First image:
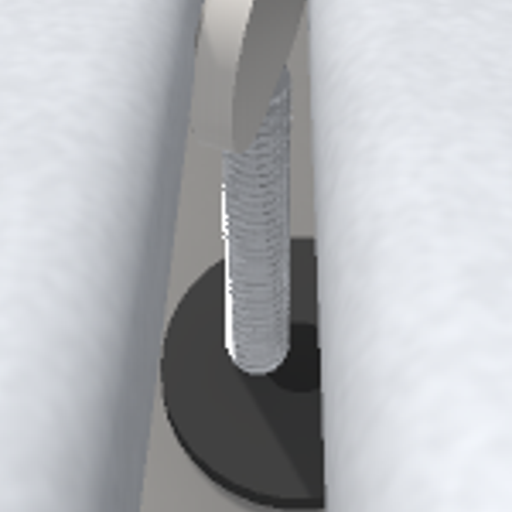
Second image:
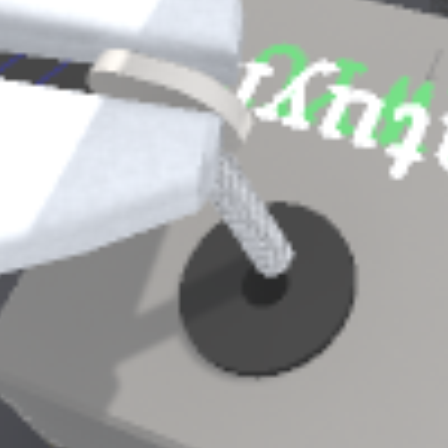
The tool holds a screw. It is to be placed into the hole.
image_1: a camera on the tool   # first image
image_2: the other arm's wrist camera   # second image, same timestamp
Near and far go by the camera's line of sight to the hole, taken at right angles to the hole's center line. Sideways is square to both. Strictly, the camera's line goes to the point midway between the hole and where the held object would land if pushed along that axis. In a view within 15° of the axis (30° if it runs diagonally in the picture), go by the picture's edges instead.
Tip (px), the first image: (258, 346)
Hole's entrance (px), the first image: (300, 356)
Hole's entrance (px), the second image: (265, 284)
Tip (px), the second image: (274, 258)
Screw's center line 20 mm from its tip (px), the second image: (208, 158)
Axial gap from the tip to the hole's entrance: 0 mm
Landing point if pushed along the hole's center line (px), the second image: (274, 258)
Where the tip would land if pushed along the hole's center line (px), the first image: (258, 348)
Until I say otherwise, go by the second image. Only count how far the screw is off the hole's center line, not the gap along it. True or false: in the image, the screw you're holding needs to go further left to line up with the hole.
True
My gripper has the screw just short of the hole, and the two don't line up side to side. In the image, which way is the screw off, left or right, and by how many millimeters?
Right, 2 mm
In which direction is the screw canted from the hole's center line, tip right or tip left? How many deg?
0.9 degrees right
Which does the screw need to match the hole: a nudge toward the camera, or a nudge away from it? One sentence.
It needs a nudge toward the camera.
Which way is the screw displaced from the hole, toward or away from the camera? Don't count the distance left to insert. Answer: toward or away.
away
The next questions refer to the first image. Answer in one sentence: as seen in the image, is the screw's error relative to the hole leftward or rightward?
Its error is leftward.
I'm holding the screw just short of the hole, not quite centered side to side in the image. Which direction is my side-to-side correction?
Rightward.
